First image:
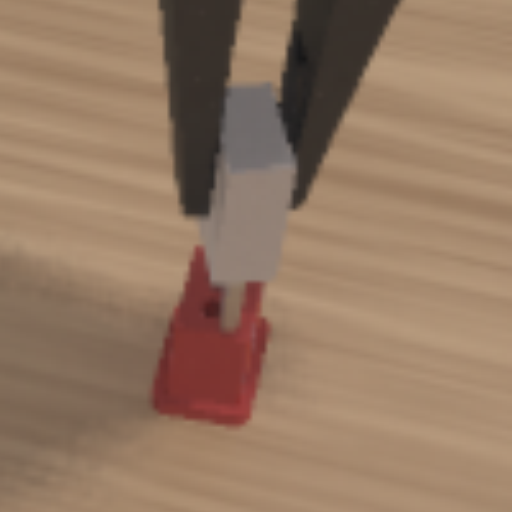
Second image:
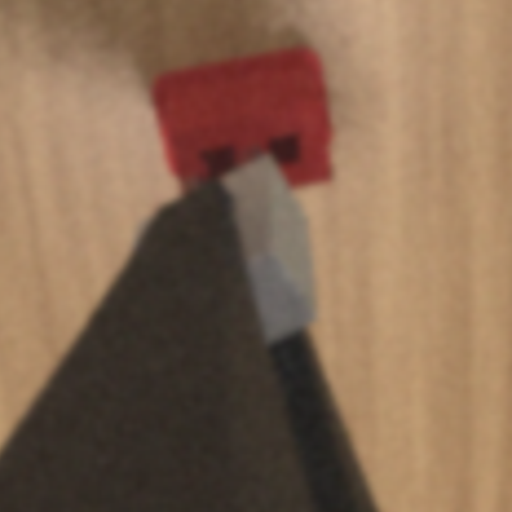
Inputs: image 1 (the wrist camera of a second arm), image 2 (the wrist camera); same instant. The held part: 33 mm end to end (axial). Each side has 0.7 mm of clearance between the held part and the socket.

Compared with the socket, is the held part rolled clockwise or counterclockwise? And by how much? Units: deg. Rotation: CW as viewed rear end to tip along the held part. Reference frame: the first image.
Counterclockwise, 20°
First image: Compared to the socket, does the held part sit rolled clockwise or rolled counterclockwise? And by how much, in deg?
Counterclockwise, 20°
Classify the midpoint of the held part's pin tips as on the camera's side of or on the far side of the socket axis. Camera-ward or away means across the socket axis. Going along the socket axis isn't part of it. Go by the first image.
Camera's side
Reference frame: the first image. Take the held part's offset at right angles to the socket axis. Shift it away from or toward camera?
Away
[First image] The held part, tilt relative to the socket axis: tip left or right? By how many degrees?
0°
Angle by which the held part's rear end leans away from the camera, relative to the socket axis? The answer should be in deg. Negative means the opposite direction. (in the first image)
-5
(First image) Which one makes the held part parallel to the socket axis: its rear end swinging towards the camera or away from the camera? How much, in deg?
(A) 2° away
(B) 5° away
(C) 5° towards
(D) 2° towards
B
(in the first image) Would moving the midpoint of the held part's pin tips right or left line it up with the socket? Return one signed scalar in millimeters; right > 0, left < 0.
0
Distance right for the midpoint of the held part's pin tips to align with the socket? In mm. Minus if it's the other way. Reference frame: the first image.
0
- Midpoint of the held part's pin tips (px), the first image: [223, 303]
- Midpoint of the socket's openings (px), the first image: [222, 290]
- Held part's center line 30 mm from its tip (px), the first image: [248, 143]
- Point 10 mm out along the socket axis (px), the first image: [231, 236]
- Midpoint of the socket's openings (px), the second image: [252, 157]
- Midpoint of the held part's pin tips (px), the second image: [224, 169]
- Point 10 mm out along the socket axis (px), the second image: [260, 194]
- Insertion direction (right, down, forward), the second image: [-0.14, -0.37, 0.92]
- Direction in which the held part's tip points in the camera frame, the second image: [-0.06, -0.38, 0.92]
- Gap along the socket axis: 1 mm
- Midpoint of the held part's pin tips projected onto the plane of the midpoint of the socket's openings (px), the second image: [224, 167]
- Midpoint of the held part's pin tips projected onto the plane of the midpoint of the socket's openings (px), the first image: [222, 306]
